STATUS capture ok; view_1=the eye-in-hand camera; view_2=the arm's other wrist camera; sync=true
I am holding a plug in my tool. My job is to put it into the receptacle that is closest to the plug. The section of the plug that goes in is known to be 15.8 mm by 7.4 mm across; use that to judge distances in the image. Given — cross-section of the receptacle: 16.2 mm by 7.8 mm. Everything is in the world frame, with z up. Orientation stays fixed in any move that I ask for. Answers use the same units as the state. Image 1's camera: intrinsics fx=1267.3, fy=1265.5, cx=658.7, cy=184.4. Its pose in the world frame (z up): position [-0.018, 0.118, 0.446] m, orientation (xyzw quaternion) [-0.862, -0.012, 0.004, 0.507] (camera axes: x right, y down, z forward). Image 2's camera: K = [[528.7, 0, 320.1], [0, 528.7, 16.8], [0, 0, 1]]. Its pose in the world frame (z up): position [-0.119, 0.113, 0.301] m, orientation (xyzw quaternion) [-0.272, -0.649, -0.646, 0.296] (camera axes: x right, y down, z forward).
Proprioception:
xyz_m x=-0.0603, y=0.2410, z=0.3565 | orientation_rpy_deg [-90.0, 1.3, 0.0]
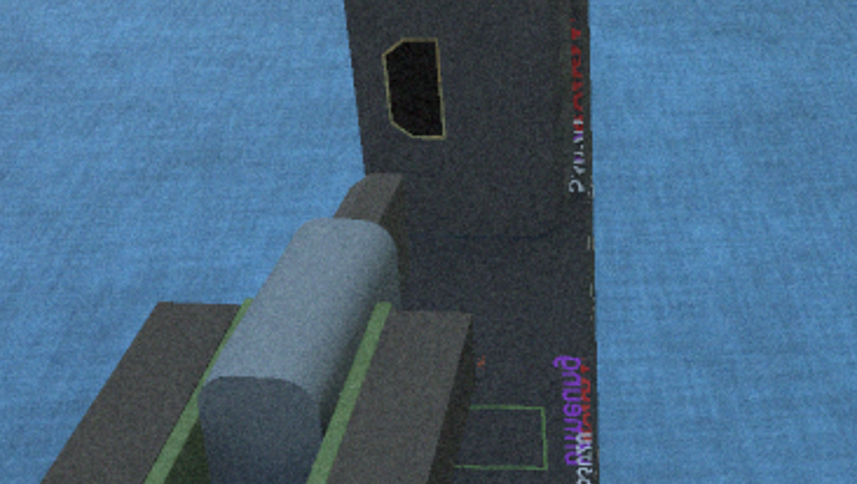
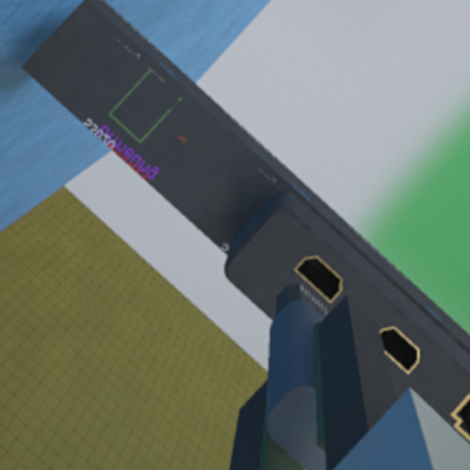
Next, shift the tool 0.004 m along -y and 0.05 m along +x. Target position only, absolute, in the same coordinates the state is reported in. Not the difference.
x=-0.0103, y=0.2370, z=0.3565
